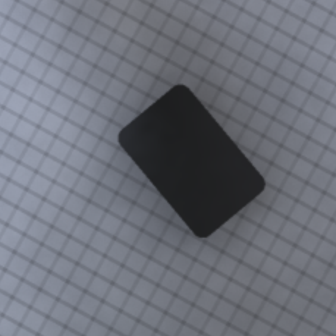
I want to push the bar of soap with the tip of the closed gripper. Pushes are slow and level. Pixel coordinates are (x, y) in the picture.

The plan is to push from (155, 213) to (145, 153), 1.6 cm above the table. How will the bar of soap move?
It slides, and turns clockwise by about 15° (seen from above).

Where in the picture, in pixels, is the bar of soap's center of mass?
(192, 162)

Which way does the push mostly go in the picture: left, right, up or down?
up
